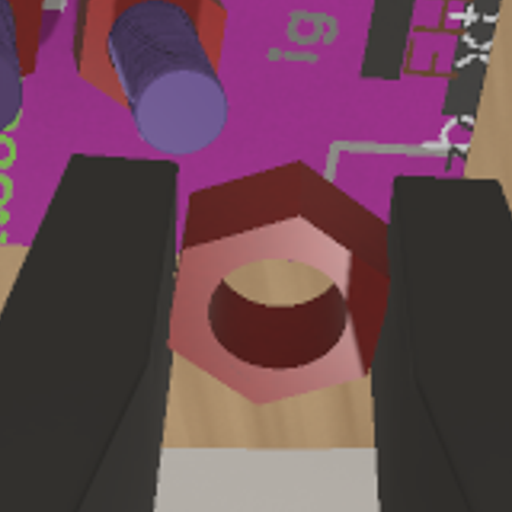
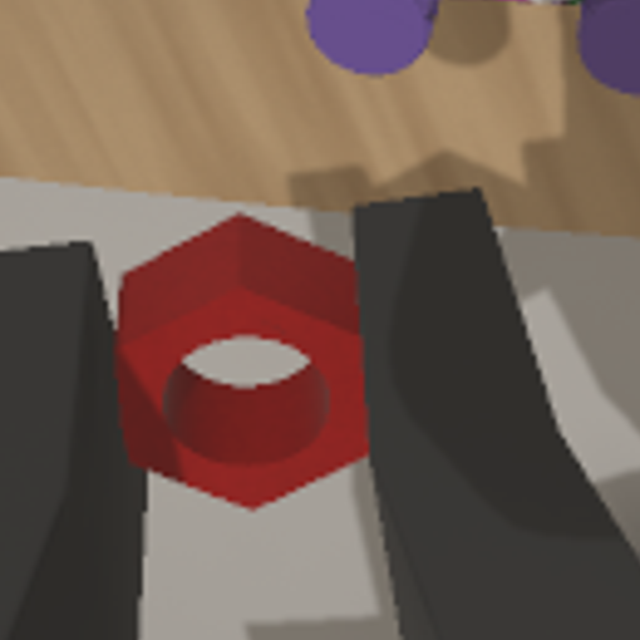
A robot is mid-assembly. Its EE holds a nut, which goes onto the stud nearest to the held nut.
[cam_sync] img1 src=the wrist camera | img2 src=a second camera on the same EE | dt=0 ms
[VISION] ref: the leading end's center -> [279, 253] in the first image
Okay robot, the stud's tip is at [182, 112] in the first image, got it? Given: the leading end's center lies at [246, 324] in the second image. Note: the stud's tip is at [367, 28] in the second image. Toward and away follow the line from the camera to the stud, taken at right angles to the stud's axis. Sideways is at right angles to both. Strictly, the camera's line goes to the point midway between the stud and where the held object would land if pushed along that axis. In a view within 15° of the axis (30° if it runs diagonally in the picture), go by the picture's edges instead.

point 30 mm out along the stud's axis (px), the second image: [289, 294]
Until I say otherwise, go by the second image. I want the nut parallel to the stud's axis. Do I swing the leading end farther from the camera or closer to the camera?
closer
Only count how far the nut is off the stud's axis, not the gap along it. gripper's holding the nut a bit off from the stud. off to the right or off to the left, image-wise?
to the left
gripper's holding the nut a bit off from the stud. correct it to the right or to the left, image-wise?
to the right
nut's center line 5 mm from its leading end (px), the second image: [246, 369]
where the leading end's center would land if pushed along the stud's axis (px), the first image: [207, 104]
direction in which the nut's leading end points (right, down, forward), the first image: [-0.01, -0.35, 0.94]
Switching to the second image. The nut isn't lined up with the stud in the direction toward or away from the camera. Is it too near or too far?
Too far
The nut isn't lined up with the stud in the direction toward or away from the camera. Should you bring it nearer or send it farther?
Nearer
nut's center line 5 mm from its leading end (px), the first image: [278, 289]
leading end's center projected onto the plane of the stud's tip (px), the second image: [335, 37]
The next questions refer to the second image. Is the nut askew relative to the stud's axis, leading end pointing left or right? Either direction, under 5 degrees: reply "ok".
left
